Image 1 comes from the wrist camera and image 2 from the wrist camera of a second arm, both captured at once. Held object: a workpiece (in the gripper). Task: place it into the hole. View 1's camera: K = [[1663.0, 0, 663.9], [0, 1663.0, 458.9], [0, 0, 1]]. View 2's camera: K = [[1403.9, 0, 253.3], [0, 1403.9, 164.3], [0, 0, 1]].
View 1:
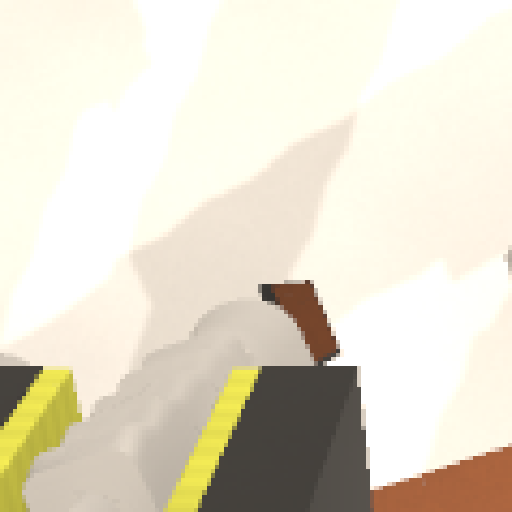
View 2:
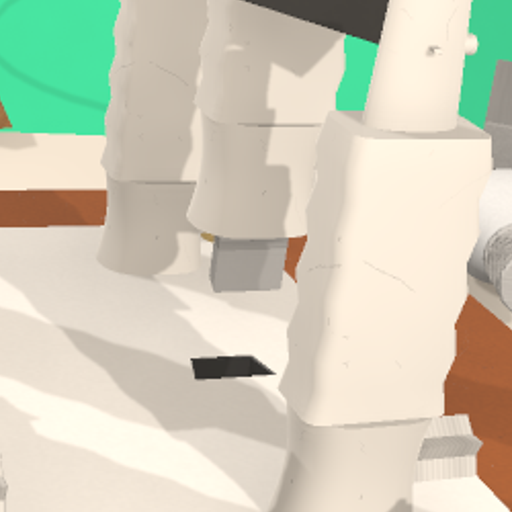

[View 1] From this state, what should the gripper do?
It's lined up and straight, so guide it straight in.
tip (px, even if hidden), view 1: [279, 355]
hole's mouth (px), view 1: [302, 325]
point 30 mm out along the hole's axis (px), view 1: [234, 408]
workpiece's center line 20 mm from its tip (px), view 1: [231, 415]
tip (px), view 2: [241, 284]
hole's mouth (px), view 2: [228, 366]
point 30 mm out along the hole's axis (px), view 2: [259, 148]
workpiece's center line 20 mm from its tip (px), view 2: [261, 135]
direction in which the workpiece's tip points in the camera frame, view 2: [-0.13, 0.94, 0.32]
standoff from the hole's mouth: 12 mm
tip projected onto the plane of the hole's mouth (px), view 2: [229, 366]
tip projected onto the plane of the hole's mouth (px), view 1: [302, 326]
